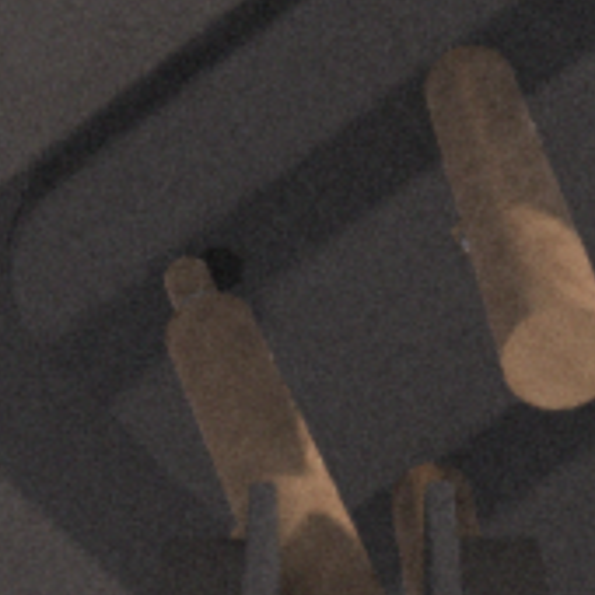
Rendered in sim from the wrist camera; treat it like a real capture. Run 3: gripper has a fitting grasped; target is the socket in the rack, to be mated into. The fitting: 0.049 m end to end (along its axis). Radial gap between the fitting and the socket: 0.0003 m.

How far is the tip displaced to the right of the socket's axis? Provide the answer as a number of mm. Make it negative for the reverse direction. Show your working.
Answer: Tip at (185, 275), socket at (218, 270)
Gap along the axis ≈ 0.6 mm
Pushed straight in, it lands at (185, 271)
Its miss has a component of 32.8 px left
Scale that way ≈ 12.23 px/mm
Offset = 32.8 / 12.23 = 2.7 mm
Answer: -2.7
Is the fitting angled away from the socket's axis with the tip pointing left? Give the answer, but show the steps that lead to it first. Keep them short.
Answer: Tip at (185, 275)
30 mm back along its center line: (290, 515)
If it were straight, that would be at (183, 487)
The difference has a component of 107.2 px right
At about 14.7 px/mm, that's 107.2 / 14.7 = 7.3 mm
Its tail end leans asin(7.3 / 30) = 14° that way, so its tip points left
Answer: Yes
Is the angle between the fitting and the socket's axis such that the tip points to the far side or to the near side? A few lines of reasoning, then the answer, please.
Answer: Tip at (185, 275)
30 mm back along its center line: (290, 515)
If it were straight, that would be at (183, 487)
The difference has a component of 39.2 px to the far side
At about 12.03 px/mm, that's 39.2 / 12.03 = 3.3 mm
Its tail end leans asin(3.3 / 30) = 6° that way, so its tip points to the near side
Answer: Near side
